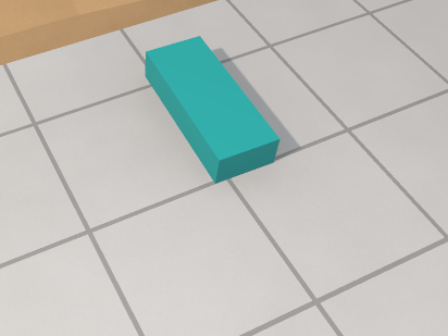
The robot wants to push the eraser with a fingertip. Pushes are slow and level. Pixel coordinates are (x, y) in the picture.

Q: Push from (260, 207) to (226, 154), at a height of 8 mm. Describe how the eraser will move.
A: It slides along with almost no turn.
